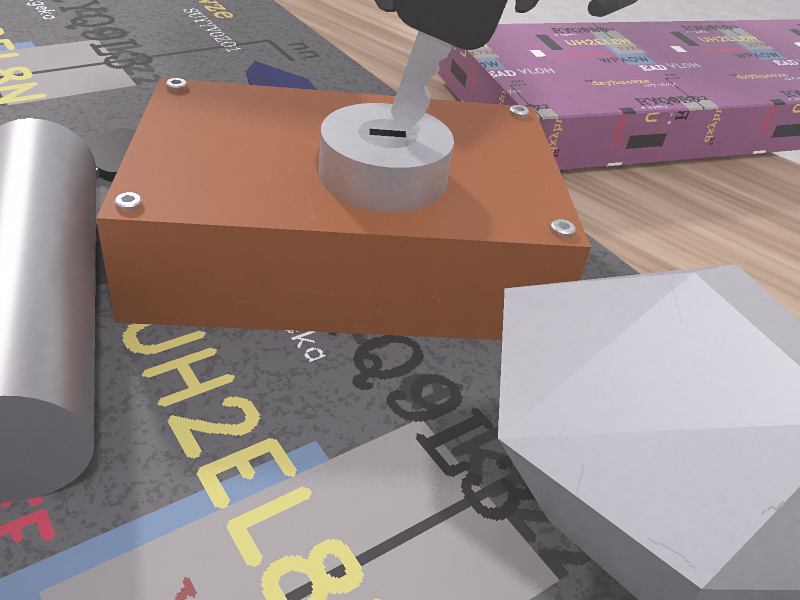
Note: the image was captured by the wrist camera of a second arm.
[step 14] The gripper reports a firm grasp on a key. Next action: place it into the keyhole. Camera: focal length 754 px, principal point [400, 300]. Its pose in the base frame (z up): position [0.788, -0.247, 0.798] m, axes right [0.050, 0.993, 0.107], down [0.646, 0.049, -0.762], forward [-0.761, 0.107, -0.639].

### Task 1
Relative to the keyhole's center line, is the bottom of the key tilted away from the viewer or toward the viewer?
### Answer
toward

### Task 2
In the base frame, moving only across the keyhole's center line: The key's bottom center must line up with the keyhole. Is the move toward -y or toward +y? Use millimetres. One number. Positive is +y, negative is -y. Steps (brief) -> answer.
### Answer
Move to the right ≈ -3.5 mm, along [0.10, 1.00, 0.00]
Move away from the viewer ≈ 0.3 mm, along [-1.00, 0.10, 0.00]
y: -3.5 × 1.0 + 0.3 × 0.1 = -3.5 mm
Answer: -3.5

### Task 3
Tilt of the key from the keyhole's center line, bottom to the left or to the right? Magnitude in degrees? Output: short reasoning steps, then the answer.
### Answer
Bottom at [403, 128]
20 mm back along its center line: [432, 46]
If it were straight, that would be at [413, 43]
The difference has a component of 19.6 px to the right
At about 4.64 px/mm, that's 19.6 / 4.64 = 4.2 mm
Its top leans asin(4.2 / 20) = 12° that way, so its bottom points to the left
Answer: 12° left

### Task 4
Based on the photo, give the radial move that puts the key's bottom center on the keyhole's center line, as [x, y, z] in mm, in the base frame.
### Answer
[-0.6, -3.4, 0.0]

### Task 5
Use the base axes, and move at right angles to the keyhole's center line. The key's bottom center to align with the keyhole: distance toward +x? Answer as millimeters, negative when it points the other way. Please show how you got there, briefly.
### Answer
Move to the right ≈ -3.5 mm, along [0.10, 1.00, 0.00]
Move away from the viewer ≈ 0.3 mm, along [-1.00, 0.10, 0.00]
x: -3.5 × 0.1 + 0.3 × -1.0 = -0.6 mm
Answer: -0.6

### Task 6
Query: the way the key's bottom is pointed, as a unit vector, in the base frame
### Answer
[0.01, -0.21, -0.98]

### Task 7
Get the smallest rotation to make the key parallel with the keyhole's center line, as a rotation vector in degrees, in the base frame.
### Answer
[12, 1, 0]

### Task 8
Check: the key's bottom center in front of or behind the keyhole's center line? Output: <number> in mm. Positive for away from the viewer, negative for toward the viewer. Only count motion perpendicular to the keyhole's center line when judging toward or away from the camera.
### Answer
-0.3

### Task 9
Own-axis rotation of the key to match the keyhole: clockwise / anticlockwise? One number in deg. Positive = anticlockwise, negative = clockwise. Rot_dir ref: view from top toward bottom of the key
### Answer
18

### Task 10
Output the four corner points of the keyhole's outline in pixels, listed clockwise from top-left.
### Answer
[369, 128], [405, 131], [406, 137], [369, 135]

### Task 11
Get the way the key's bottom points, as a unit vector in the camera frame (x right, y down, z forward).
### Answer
[-0.32, 0.74, 0.59]

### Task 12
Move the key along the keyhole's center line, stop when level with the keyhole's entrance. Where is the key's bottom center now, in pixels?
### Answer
[402, 135]
